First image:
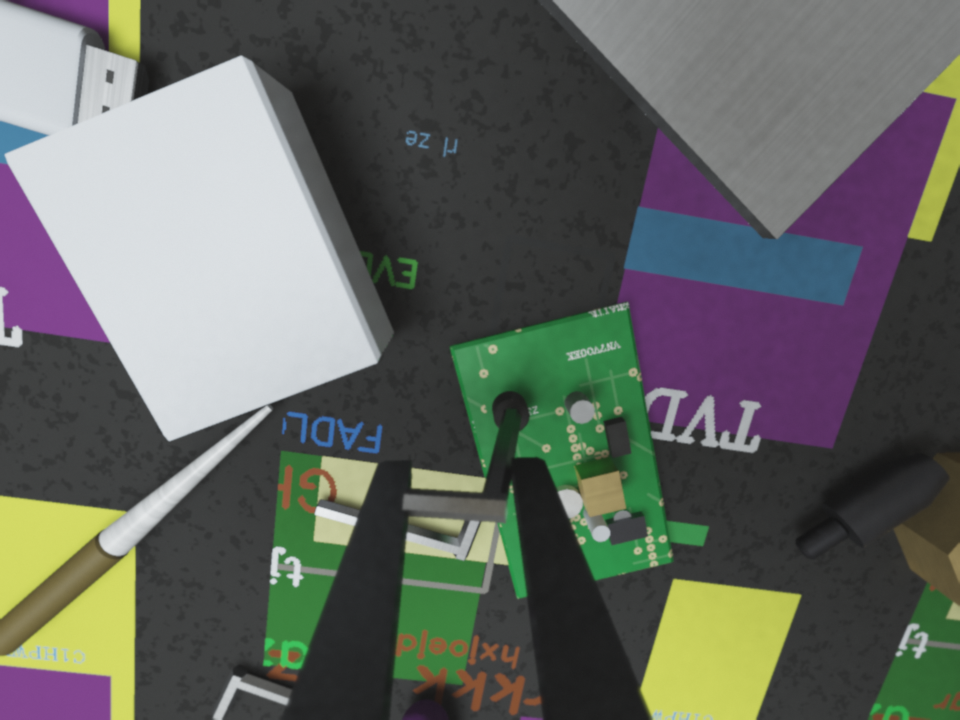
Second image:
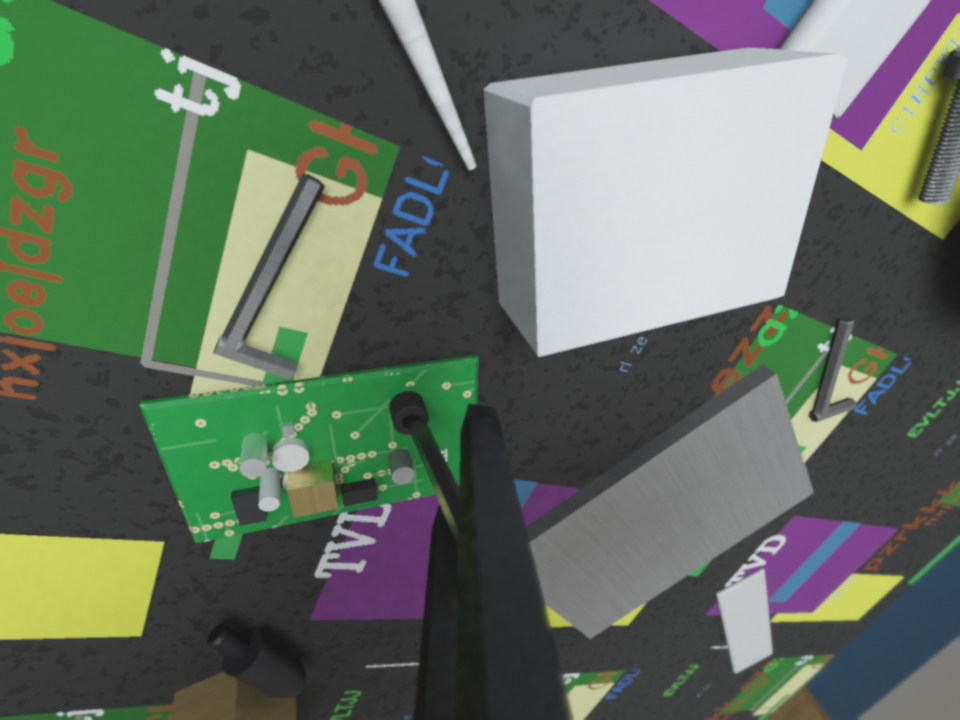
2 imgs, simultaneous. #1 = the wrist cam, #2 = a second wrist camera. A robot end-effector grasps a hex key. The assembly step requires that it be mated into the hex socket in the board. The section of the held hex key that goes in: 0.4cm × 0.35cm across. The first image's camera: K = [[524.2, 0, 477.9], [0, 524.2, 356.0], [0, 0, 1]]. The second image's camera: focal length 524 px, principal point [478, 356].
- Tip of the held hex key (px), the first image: [511, 416]
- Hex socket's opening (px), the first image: [511, 417]
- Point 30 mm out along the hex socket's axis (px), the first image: [530, 486]
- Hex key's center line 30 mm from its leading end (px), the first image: [496, 487]
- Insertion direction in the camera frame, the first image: [-0.04, -0.25, 0.97]
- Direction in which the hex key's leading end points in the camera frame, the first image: [0.14, -0.25, 0.96]
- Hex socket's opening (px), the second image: [411, 421]
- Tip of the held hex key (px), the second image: [418, 427]
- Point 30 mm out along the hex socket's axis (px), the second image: [445, 535]
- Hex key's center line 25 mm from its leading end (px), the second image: [451, 500]
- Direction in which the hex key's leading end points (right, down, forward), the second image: [-0.32, -0.36, 0.87]
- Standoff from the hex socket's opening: 0.2 cm
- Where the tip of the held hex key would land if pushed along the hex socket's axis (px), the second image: [416, 421]
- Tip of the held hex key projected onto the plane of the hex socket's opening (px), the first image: [510, 412]

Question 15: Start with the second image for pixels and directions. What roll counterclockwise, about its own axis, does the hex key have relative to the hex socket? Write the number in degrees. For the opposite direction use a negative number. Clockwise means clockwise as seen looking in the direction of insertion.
-13

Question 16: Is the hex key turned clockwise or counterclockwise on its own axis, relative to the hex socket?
Clockwise

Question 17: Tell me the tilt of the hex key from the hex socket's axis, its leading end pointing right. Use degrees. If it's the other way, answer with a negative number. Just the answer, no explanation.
-4

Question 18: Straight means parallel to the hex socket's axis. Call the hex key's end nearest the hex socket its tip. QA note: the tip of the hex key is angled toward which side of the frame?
Left

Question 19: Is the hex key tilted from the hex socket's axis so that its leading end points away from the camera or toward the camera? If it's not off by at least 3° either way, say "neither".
Away

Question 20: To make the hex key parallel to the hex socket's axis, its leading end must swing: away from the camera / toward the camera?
Toward

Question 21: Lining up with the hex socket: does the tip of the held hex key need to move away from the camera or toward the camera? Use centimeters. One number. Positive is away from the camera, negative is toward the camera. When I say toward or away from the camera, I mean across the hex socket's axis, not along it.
0.0
